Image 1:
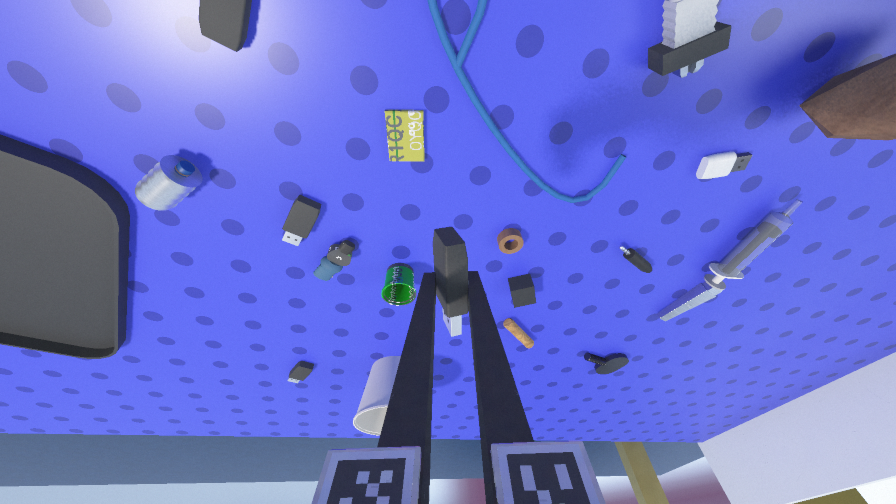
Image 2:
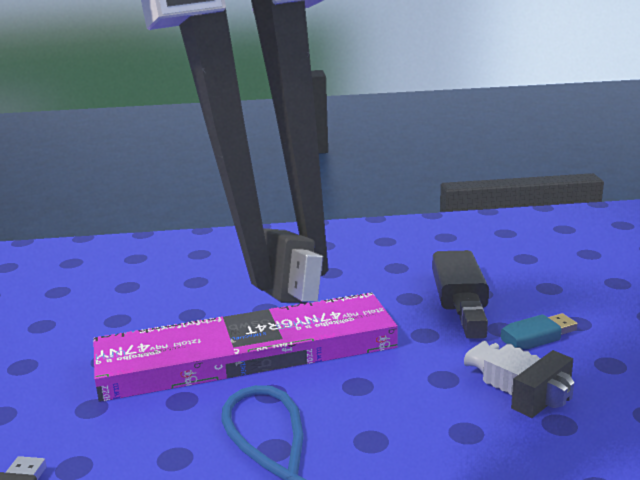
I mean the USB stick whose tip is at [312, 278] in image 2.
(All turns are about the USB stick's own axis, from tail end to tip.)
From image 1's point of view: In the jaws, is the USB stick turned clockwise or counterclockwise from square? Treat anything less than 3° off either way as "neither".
Counterclockwise

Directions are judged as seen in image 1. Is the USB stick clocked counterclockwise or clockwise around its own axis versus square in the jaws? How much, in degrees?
17° counterclockwise

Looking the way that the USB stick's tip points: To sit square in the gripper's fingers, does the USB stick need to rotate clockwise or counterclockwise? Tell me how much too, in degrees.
17° clockwise
